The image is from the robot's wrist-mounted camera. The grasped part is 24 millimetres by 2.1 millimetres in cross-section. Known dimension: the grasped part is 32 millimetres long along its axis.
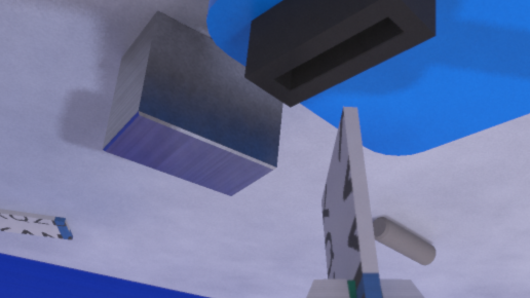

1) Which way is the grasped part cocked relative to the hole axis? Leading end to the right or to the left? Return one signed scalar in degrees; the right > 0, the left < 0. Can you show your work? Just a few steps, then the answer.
Leading end at x=337, y=158
20 mm back along its center line: x=348, y=266
If it were straight, that would be at x=330, y=274
The difference has a component of 16.7 px to the right
At about 6.72 px/mm, that's 16.7 / 6.72 = 2.5 mm
Its tail end leans asin(2.5 / 20) = 7° that way, so its leading end points to the left
Answer: -7

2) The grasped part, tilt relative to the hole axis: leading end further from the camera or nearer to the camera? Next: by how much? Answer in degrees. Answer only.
Further, 9°

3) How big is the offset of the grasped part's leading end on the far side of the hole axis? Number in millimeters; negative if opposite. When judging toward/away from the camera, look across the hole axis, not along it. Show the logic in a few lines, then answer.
Leading end at x=337, y=158, hole at x=334, y=57
Gap along the axis ≈ 19.0 mm
Pushed straight in, it lands at x=342, y=62
Its miss has a component of 3.6 px further from the camera
Scale that way ≈ 3.8 px/mm
Offset = 3.6 / 3.8 = 0.9 mm
Answer: +0.9

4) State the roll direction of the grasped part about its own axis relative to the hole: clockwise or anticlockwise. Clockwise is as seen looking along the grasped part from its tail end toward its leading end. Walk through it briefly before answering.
Across its leading end, its midline runs from x=331, y=158 to x=343, y=158
Matched to the hole, that would run from x=333, y=155 to x=341, y=161
So it's rolled about 40° anticlockwise
Answer: Anticlockwise

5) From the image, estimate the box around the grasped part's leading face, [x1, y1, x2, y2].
[321, 105, 357, 200]

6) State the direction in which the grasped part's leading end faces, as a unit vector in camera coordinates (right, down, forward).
[-0.10, -0.87, 0.48]

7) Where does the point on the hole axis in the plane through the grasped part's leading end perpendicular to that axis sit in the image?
x=328, y=154

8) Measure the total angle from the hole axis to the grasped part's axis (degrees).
12°
